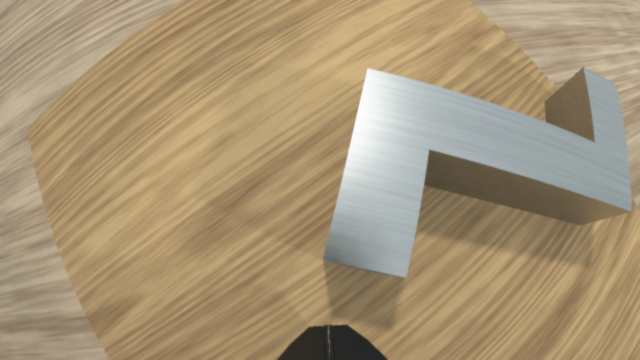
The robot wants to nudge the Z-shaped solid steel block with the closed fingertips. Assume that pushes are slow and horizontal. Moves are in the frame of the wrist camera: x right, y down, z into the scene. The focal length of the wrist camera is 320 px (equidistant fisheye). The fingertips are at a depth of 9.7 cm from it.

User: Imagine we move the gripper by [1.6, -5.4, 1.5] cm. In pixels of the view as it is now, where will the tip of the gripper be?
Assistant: [374, 179]

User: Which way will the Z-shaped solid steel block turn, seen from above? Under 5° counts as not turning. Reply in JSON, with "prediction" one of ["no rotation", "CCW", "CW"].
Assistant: {"prediction": "CW"}
